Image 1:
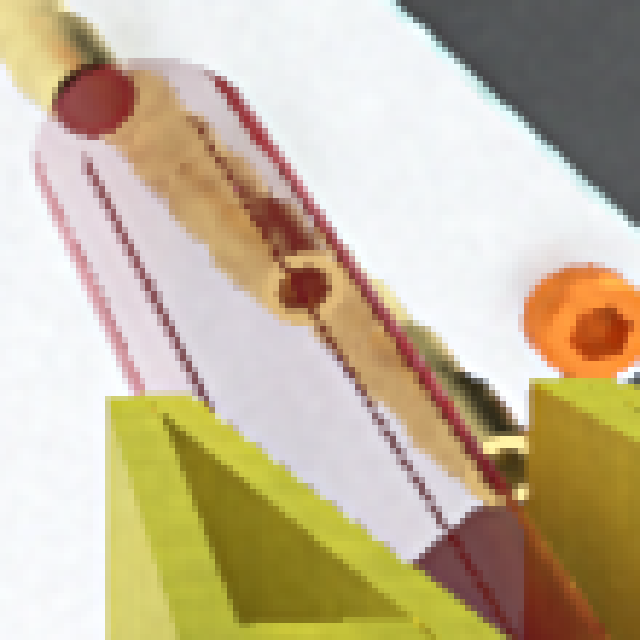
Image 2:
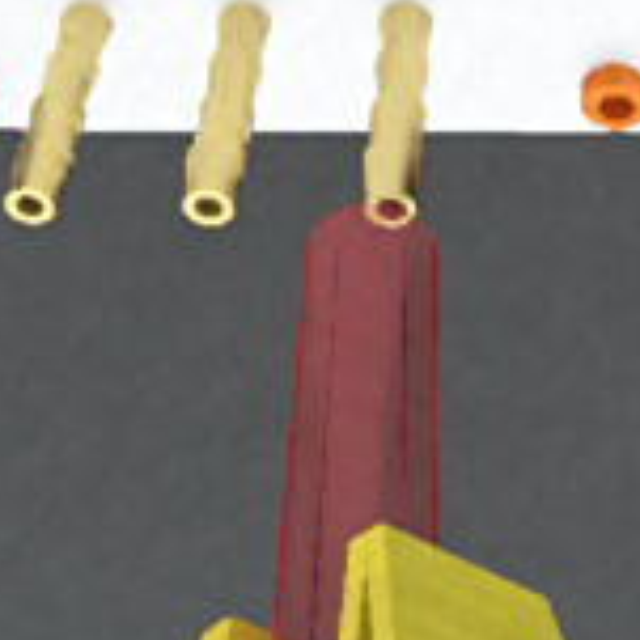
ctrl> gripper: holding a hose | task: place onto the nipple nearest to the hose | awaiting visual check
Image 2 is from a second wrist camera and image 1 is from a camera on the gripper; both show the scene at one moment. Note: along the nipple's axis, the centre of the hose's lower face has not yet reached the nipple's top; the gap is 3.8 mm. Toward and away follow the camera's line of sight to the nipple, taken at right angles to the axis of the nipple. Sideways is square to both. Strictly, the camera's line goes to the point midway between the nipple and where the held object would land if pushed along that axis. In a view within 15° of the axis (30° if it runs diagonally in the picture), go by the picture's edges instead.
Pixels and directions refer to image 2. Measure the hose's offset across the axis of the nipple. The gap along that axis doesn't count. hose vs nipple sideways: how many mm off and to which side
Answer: 1.1 mm, left
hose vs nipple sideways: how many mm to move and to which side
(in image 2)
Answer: 1.1 mm, right
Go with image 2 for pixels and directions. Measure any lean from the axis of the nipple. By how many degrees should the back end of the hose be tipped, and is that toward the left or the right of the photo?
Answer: 2°, toward the left.
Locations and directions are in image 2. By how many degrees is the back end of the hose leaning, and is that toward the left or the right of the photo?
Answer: 2°, toward the right.
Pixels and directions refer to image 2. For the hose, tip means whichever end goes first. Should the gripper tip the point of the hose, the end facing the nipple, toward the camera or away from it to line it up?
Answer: Toward the camera
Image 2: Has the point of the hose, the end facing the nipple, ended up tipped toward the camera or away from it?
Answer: Away from it
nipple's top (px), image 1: (94, 100)
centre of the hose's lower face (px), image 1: (145, 153)
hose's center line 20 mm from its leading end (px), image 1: (300, 430)
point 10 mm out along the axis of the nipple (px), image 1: (188, 203)
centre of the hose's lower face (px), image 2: (372, 252)
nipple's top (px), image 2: (390, 209)
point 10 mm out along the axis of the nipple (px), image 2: (381, 327)
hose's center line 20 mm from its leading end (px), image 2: (361, 496)
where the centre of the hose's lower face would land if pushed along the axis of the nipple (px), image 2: (376, 209)
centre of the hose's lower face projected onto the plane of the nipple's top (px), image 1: (111, 116)
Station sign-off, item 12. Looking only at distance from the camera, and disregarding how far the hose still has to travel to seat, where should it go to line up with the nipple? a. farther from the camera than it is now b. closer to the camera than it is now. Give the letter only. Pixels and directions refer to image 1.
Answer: b
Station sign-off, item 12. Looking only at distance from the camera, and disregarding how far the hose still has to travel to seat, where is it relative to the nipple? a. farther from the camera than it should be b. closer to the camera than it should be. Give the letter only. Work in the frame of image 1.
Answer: a
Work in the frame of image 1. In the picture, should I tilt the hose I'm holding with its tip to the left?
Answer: Yes
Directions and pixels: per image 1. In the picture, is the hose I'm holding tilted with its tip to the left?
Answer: No
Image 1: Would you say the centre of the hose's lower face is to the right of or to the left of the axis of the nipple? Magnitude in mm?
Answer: right, 0.1 mm
